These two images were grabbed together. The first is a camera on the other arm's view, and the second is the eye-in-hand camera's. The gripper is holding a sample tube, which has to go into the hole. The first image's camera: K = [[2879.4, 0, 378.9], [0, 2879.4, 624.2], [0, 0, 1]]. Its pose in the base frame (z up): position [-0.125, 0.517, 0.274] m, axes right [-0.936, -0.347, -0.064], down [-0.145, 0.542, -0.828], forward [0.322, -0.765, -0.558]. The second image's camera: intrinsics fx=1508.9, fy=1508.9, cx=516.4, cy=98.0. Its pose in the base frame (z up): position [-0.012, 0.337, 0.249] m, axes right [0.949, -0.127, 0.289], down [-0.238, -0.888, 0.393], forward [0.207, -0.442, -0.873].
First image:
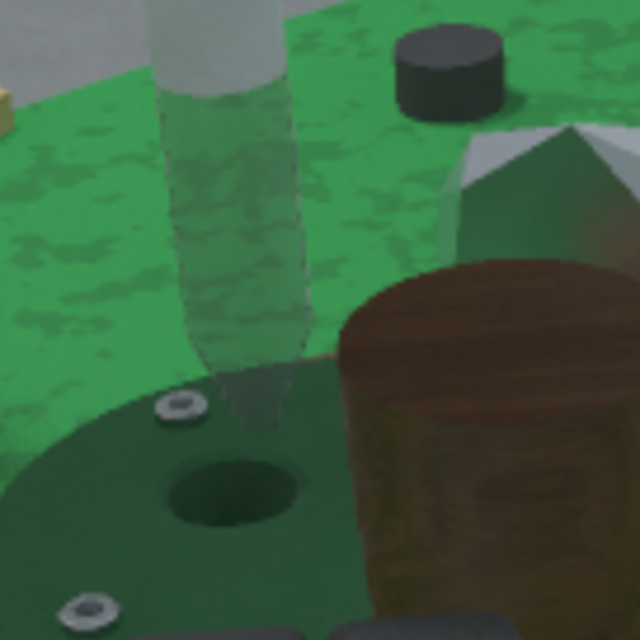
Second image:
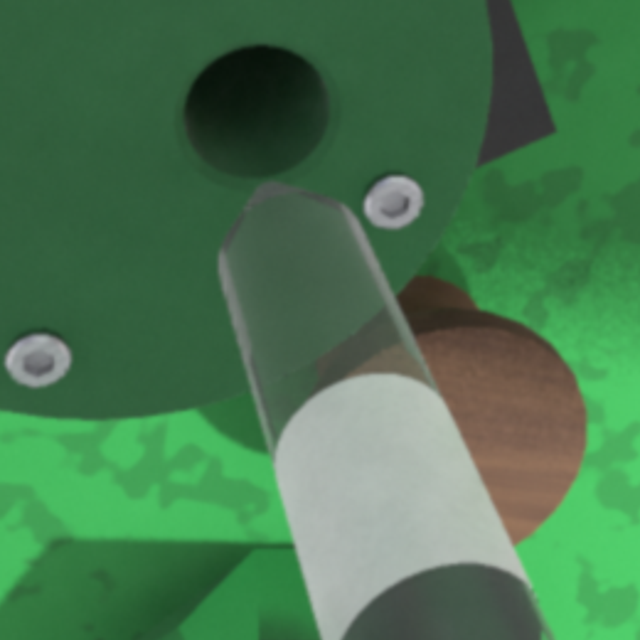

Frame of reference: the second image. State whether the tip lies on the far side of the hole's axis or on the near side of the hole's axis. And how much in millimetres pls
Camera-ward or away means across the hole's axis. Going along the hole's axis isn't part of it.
Far side, 7.2 mm
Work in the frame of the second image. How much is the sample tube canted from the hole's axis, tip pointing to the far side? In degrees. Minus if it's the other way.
-1
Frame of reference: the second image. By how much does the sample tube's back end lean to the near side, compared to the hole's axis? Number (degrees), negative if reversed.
-1
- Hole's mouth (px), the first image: (232, 486)
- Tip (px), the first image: (261, 427)
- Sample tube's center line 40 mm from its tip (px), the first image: (222, 90)
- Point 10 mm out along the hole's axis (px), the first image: (223, 407)
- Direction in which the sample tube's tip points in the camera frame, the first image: [0.08, 0.84, 0.54]
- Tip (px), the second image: (270, 196)
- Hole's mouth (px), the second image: (259, 116)
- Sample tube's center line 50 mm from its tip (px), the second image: (390, 516)
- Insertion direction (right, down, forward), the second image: [-0.29, -0.39, 0.87]
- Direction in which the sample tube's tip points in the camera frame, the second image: [-0.31, -0.40, 0.86]
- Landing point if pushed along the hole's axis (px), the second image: (265, 181)
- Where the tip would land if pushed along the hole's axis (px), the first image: (263, 454)
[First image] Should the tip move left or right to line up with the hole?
Left
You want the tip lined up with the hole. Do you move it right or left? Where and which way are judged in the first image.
Left
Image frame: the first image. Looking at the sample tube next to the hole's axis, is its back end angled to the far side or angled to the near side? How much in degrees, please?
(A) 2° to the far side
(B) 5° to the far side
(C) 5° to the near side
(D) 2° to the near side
A
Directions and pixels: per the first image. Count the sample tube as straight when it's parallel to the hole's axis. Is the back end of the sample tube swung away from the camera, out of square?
Yes
